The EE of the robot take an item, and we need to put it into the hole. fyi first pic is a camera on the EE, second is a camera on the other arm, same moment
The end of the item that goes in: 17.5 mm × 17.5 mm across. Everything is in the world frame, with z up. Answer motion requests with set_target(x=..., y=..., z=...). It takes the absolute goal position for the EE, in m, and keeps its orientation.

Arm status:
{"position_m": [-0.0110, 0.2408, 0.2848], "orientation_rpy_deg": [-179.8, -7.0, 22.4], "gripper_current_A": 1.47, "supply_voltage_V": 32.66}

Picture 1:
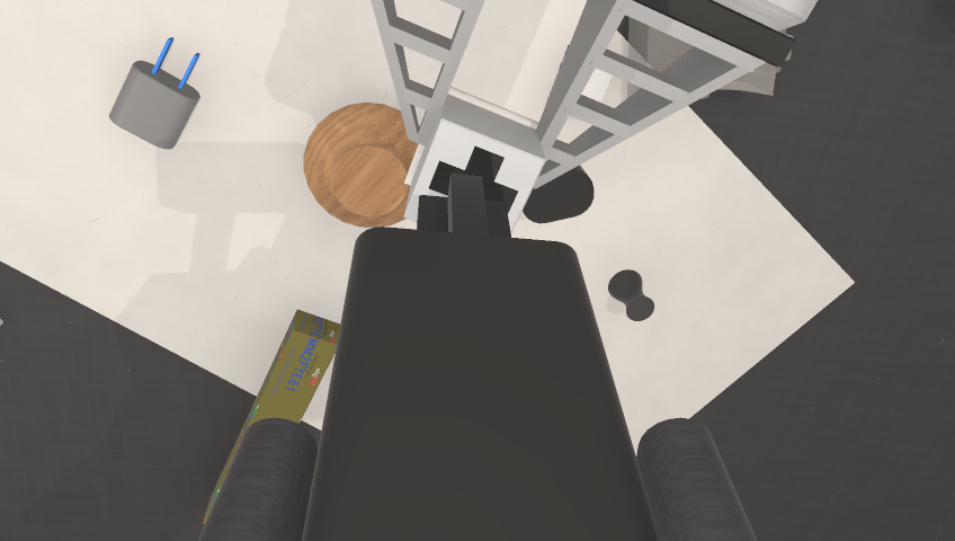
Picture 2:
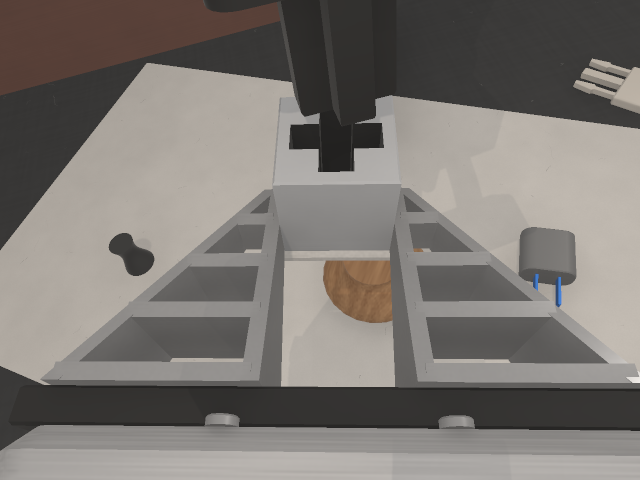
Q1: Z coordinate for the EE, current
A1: 0.2848
